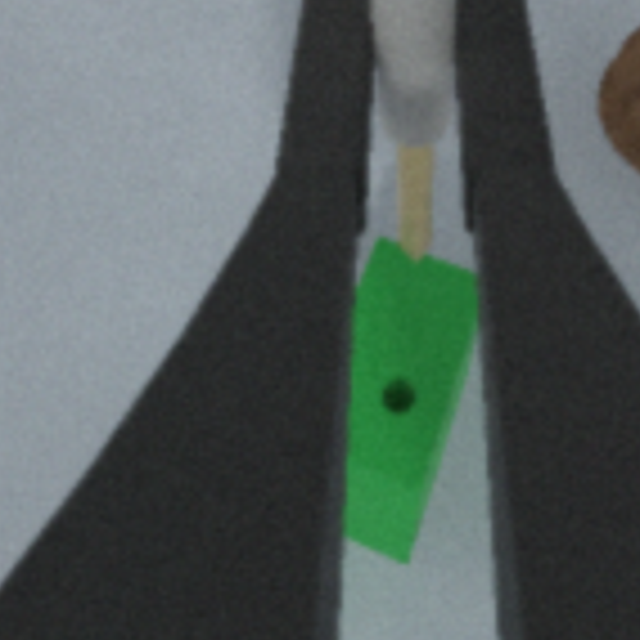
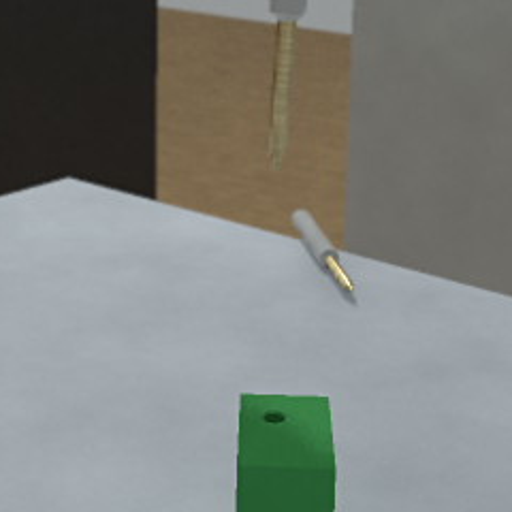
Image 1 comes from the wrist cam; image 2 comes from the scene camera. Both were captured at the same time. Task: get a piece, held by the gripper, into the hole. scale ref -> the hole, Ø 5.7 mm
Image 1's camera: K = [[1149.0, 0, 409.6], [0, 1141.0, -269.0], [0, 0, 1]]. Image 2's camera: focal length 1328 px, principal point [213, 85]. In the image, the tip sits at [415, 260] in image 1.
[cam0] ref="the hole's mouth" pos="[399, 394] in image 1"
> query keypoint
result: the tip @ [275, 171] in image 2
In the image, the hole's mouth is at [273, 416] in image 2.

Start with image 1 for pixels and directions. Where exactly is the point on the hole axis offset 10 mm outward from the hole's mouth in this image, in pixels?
[401, 373]
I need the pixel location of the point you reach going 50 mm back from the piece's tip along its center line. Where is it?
[414, 58]
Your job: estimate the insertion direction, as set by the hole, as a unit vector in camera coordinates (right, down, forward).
[-0.05, 0.75, 0.66]
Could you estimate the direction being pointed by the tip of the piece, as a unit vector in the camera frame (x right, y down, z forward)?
[0.01, 0.75, 0.66]
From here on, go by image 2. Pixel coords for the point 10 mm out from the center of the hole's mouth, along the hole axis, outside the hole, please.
[275, 379]
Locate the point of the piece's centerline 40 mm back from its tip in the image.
[288, 5]
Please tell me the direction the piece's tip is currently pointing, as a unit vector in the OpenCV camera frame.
[-0.07, 0.98, 0.19]
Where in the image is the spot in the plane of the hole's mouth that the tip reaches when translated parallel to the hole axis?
[268, 410]
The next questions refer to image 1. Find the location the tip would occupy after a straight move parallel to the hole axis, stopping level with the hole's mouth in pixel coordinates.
[398, 418]
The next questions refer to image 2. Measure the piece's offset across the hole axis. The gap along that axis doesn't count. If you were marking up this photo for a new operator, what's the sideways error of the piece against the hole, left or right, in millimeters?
Left, 1.3 mm
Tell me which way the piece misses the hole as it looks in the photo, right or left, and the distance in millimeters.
Left, 1.3 millimeters
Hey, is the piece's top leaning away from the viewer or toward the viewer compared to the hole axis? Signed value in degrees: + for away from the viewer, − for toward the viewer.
1
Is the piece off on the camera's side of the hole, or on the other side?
the other side
